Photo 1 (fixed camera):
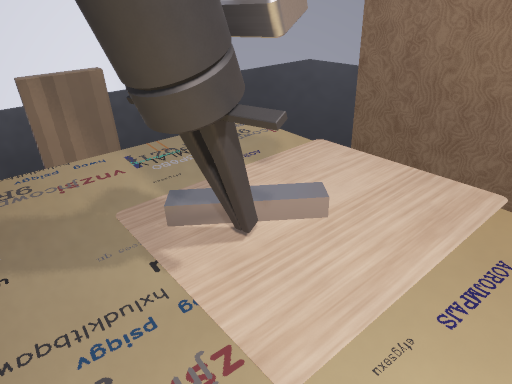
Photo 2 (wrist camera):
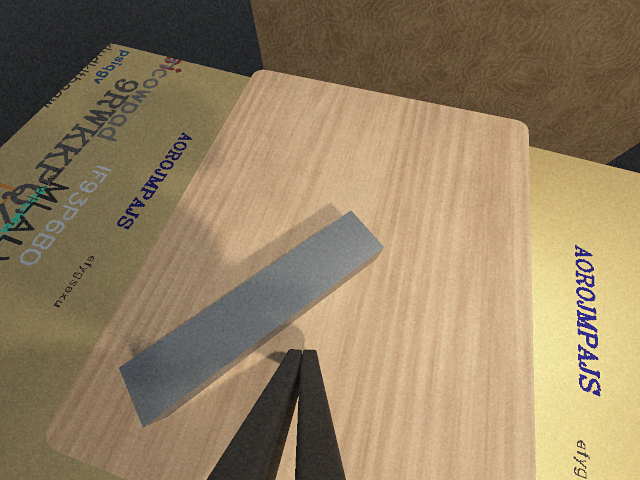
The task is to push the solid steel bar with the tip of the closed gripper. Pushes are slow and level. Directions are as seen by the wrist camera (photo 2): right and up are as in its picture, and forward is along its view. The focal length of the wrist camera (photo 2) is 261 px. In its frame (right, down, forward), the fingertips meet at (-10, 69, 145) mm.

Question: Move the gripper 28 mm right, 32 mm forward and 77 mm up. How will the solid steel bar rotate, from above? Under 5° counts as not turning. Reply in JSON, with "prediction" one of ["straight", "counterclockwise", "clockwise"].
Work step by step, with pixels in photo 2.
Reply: The push goes from (302, 364) to (346, 229).
In photo 2, it goes mostly up.
The center of mass is at (266, 305).
The push's line passes right of the center of mass.
Pushing up, right of the center of mass, turns it counterclockwise.
Answer: {"prediction": "counterclockwise"}
